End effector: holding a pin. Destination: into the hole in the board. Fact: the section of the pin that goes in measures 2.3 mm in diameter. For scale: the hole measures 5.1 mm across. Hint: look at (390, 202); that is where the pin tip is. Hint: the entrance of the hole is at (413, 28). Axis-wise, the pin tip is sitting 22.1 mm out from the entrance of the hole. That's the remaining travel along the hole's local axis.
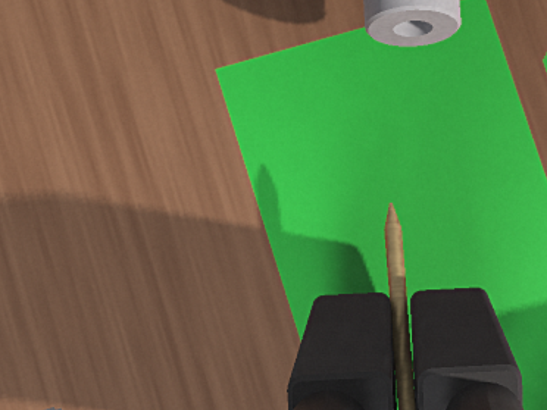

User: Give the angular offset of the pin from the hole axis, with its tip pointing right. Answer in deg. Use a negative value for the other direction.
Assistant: -1
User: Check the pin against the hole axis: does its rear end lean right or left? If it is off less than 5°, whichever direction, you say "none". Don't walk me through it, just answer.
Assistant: none
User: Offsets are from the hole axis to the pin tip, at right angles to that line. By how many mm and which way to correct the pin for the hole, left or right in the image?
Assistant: 4 mm right
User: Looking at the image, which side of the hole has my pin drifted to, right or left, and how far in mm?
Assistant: Left, 4 mm
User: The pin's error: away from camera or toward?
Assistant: Away from the camera.
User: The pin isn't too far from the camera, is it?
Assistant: Yes, it is.
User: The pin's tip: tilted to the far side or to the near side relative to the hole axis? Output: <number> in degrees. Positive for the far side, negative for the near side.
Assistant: -3
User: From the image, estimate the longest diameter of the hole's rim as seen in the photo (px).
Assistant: 40 px
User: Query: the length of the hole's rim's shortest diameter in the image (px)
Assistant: 16 px
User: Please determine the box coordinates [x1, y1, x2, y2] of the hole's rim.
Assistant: [393, 20, 432, 36]
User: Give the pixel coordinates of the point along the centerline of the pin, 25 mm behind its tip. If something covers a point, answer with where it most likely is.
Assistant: (405, 395)
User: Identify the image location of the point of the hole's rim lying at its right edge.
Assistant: (432, 27)
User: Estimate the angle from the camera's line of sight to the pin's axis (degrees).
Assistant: 79°
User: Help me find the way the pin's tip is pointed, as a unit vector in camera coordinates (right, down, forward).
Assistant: [-0.08, -1.00, 0.06]
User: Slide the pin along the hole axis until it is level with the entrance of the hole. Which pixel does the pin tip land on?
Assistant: (381, 38)
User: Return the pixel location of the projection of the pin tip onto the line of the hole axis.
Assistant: (423, 195)
